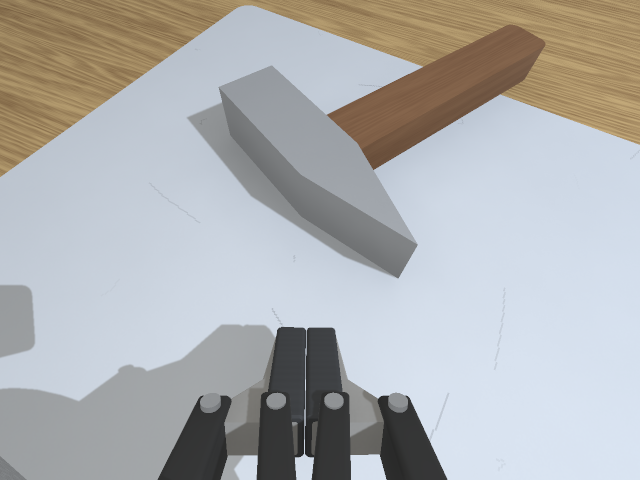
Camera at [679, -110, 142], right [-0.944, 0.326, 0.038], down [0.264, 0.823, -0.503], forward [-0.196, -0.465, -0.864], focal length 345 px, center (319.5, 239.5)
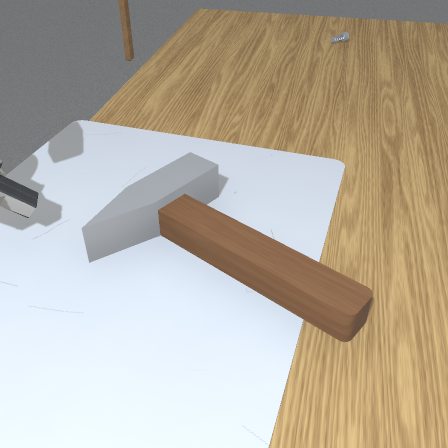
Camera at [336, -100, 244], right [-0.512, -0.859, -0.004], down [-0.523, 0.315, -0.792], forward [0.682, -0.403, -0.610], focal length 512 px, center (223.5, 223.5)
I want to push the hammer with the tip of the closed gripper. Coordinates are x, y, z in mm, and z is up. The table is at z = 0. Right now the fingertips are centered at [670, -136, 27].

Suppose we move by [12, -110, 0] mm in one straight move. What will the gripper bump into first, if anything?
Nothing

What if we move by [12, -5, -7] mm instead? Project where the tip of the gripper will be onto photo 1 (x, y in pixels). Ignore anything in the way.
[269, 345]

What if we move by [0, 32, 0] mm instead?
[341, 452]

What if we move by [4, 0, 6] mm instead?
[294, 343]

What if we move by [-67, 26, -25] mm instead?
[488, 367]

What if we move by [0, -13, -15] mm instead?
[295, 320]

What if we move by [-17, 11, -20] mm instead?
[359, 370]
